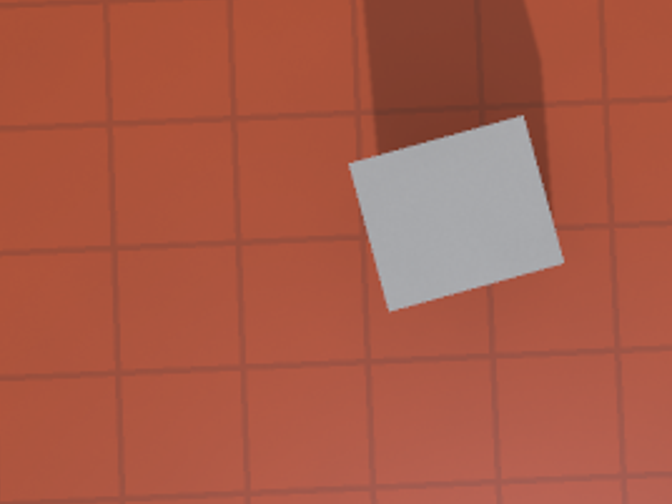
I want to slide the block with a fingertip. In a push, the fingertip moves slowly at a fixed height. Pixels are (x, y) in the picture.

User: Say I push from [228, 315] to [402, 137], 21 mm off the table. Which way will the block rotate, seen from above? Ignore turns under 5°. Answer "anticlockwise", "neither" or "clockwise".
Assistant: clockwise
